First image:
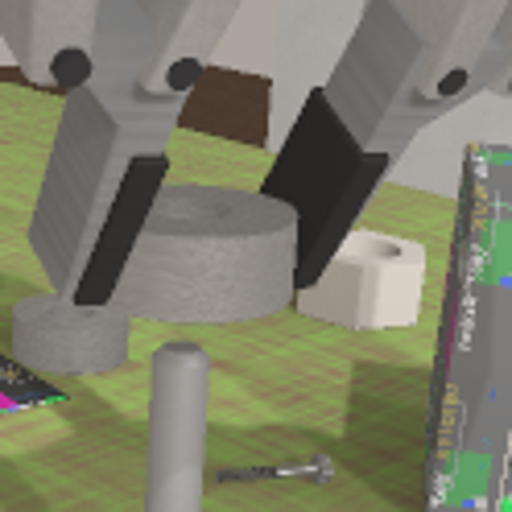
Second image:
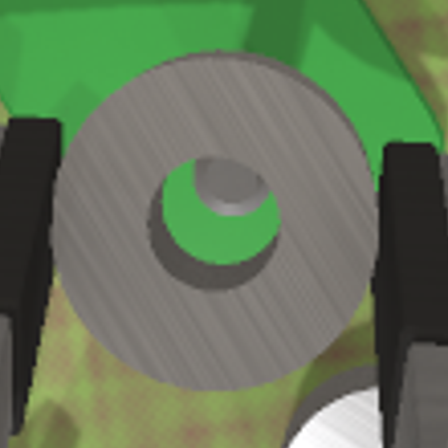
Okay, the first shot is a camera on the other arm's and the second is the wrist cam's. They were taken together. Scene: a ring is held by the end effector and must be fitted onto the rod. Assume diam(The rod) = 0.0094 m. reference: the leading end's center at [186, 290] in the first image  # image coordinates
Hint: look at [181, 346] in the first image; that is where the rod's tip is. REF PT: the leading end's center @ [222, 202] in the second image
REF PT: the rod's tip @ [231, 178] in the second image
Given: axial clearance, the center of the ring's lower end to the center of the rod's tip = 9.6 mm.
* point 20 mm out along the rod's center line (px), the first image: [188, 222]
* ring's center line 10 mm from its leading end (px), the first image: [189, 226]
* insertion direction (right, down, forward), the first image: [-0.07, 0.89, 0.46]
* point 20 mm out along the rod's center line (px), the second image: [219, 211]
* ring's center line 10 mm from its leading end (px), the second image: [215, 219]
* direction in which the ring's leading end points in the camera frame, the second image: [0.06, 0.05, 1.00]
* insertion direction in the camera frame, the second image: [0.05, 0.04, 1.00]
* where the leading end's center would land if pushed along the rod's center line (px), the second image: [228, 186]
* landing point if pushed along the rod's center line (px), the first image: [183, 348]

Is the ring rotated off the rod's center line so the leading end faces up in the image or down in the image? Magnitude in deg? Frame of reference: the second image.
1° down
